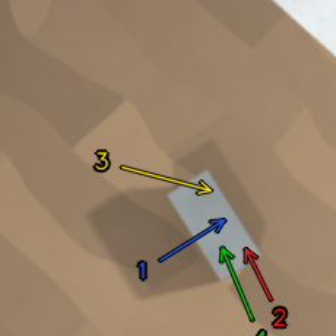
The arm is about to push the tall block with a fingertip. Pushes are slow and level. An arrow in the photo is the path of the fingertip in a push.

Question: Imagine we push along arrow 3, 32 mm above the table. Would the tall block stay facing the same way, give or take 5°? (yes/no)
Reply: no
